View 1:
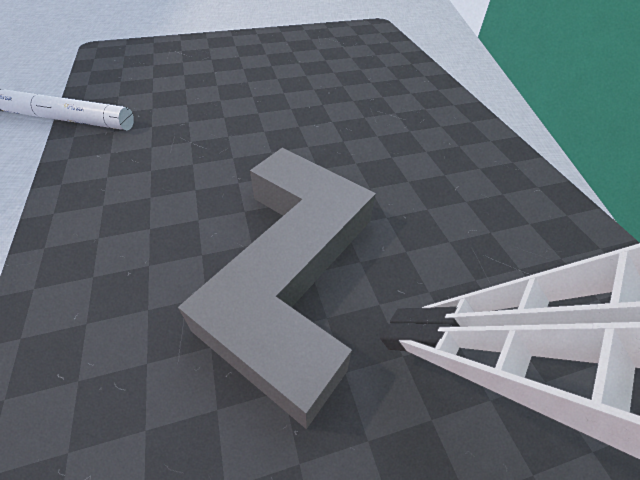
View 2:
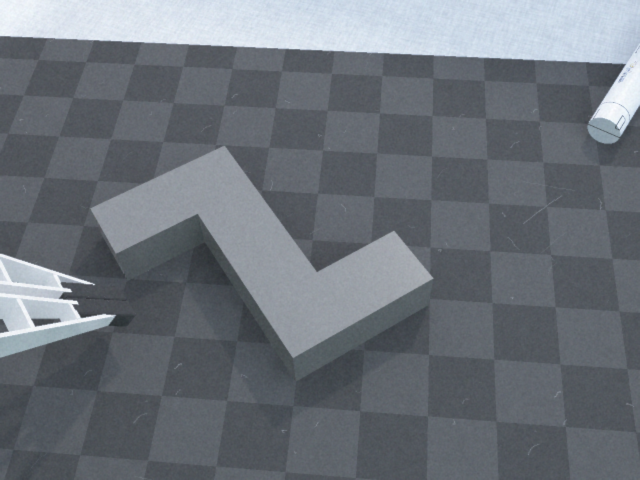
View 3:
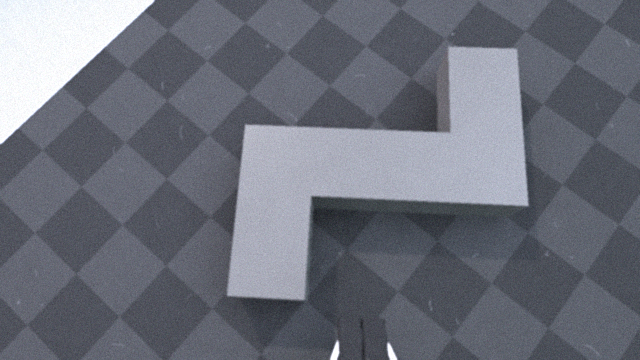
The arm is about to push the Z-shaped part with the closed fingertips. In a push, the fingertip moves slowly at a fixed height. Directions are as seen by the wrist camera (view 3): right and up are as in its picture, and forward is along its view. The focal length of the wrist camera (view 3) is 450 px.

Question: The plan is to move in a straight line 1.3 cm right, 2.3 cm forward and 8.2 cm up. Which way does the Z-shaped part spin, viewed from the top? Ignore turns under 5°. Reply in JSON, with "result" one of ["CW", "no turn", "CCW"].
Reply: {"result": "no turn"}
